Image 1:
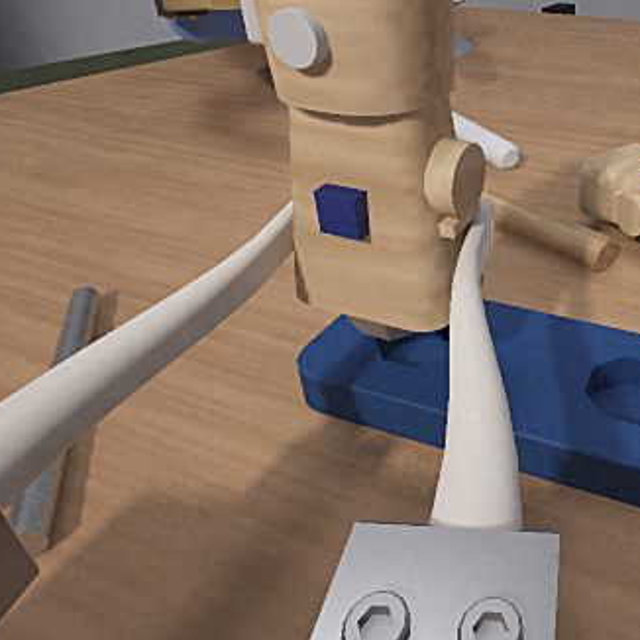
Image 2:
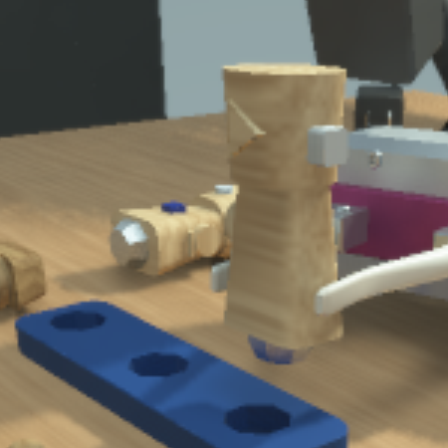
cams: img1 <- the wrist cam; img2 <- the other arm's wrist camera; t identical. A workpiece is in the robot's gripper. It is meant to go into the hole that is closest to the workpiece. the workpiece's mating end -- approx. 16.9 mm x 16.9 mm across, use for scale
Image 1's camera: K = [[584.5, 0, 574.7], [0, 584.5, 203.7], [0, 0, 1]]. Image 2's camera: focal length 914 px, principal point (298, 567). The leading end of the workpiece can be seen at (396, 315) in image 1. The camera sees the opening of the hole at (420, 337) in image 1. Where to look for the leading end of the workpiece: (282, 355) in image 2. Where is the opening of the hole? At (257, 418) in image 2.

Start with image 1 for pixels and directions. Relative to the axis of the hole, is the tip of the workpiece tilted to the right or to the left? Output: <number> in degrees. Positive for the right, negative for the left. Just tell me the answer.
0
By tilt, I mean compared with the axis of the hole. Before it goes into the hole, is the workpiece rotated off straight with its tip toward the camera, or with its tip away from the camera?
It's rotated with its tip away from the camera.
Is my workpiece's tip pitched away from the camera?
Yes.
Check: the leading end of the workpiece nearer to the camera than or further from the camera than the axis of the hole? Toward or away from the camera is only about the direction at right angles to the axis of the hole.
Nearer
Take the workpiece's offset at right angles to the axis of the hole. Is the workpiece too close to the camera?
Yes.
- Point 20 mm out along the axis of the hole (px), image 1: (411, 255)
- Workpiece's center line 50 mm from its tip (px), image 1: (363, 39)
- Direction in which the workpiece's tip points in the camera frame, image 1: [-0.05, 0.88, 0.47]
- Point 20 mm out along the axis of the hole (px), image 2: (256, 345)
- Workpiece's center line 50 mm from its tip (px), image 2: (284, 145)
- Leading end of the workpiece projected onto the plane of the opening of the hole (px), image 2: (281, 404)
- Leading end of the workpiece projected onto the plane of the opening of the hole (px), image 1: (404, 373)
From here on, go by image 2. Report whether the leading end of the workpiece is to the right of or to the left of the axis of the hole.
Right
